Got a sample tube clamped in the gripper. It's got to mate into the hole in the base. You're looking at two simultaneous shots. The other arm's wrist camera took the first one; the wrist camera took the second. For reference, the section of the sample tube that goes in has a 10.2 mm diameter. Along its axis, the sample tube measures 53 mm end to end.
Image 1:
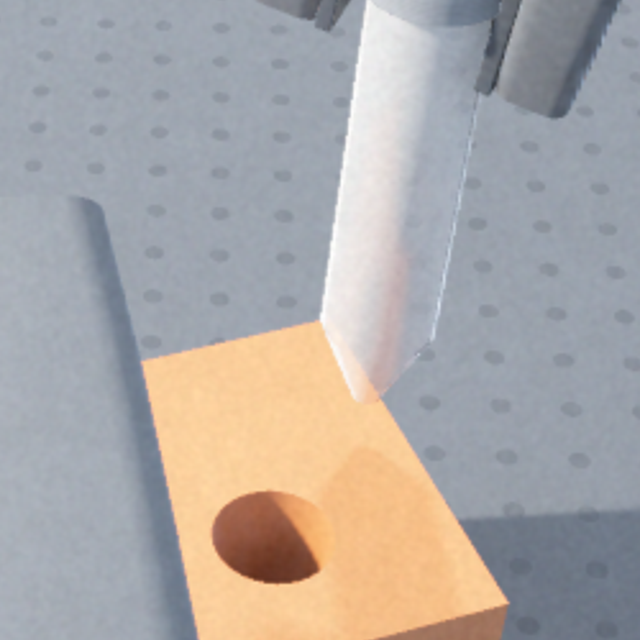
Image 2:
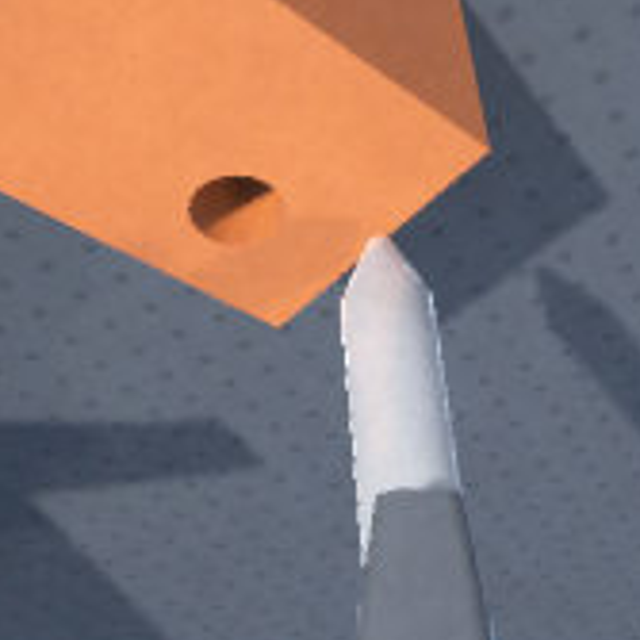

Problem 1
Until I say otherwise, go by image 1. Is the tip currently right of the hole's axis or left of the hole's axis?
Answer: right

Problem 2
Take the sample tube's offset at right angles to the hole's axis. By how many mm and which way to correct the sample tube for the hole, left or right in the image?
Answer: 6.7 mm left

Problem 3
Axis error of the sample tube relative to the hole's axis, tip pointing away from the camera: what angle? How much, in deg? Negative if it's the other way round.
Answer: 0.0

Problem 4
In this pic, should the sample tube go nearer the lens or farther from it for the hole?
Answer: Nearer

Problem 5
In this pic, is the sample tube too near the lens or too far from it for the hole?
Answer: Too far

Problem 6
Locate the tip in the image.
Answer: (366, 394)

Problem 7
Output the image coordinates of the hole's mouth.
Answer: (273, 536)

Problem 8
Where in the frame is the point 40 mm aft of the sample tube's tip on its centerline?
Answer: (425, 43)

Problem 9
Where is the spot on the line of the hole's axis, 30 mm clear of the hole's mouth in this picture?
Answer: (300, 289)

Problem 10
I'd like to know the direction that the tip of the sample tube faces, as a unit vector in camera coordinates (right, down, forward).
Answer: [-0.01, 0.74, 0.68]

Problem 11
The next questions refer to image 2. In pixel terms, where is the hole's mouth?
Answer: (237, 211)

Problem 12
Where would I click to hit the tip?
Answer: (379, 243)

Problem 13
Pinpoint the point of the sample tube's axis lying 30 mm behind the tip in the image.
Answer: (405, 462)

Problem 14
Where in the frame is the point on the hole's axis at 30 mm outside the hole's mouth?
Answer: (239, 421)

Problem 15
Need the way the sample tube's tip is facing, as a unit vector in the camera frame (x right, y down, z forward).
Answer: [-0.10, -0.80, 0.59]

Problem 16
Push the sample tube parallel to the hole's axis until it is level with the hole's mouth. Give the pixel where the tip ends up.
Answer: (376, 213)

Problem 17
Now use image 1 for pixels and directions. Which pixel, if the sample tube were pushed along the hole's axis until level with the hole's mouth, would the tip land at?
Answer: (361, 431)
